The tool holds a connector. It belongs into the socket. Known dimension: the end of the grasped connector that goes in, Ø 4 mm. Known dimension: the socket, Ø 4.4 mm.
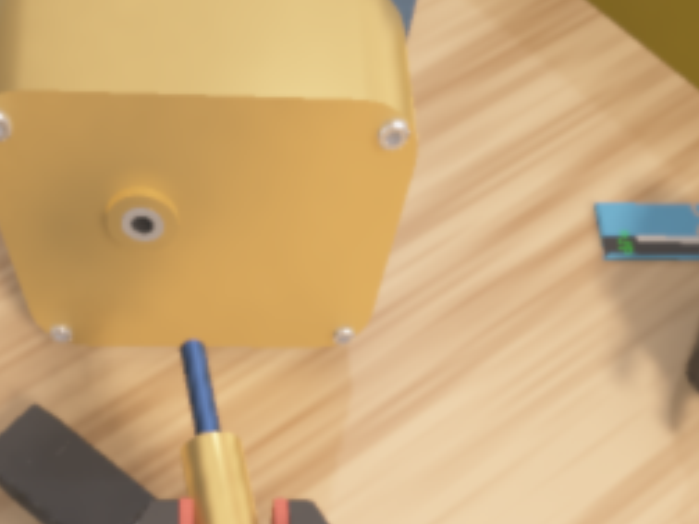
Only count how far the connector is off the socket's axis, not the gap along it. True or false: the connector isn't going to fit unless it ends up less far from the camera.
False
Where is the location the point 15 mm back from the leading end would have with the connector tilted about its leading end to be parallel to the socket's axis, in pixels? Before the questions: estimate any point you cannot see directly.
(192, 432)
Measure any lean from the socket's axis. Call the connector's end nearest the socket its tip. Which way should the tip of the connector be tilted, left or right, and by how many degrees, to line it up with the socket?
Right, 9 degrees
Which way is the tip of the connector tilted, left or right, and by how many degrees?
Left, 9 degrees
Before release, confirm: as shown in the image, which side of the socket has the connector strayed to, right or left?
Right
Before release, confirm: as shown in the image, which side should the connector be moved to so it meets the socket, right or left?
Left
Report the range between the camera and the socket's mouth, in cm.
16.1 cm
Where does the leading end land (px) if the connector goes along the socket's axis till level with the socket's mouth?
(189, 149)
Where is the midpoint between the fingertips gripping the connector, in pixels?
(232, 510)
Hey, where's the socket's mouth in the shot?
(142, 224)
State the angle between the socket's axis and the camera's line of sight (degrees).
46
